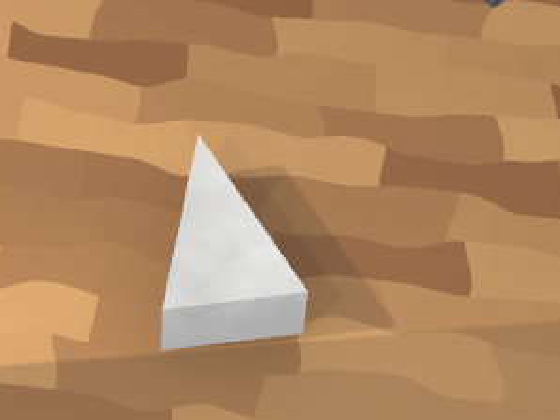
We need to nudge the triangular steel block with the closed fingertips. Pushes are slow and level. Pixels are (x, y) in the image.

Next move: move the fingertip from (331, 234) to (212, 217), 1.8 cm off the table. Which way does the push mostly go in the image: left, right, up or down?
left

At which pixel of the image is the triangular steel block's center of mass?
(220, 263)

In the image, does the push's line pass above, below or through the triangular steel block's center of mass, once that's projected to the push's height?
Above it

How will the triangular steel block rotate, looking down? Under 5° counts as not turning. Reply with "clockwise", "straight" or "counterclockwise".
counterclockwise
